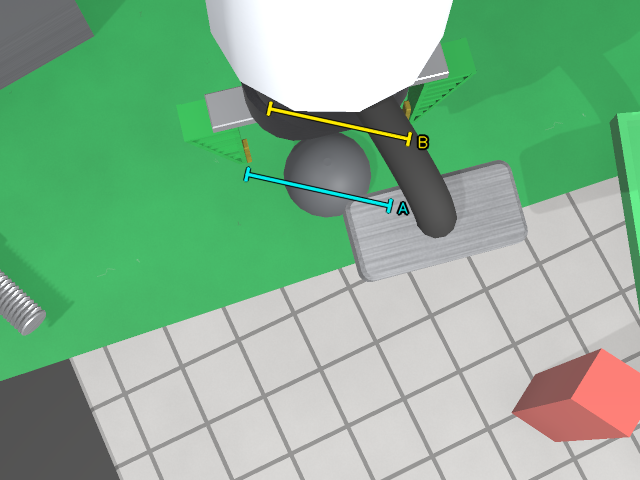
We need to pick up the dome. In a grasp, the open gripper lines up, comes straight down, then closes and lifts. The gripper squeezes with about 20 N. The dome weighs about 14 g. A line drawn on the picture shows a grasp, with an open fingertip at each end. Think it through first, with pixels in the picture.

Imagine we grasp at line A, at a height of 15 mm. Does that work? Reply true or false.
Open fingertips: [247, 174] and [389, 205]
Way in: clear.
The fingers overlap it by 4 mm from their tips.
They meet a corner or a slope.
That's too steep for friction to hold.
Answer: false
